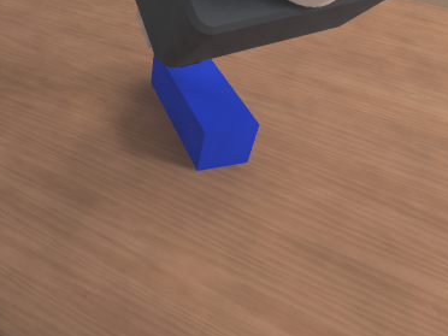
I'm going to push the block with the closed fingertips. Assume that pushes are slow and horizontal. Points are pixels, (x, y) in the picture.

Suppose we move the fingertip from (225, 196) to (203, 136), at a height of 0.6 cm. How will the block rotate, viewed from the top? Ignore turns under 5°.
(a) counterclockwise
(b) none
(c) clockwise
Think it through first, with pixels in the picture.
In the picture, it goes mostly up.
The center of mass is at (197, 100). Projected to the push's height, it's at (195, 113).
The push's line passes through the center of mass.
Pushing up, through the center of mass, slides it with almost no turn.
Answer: b
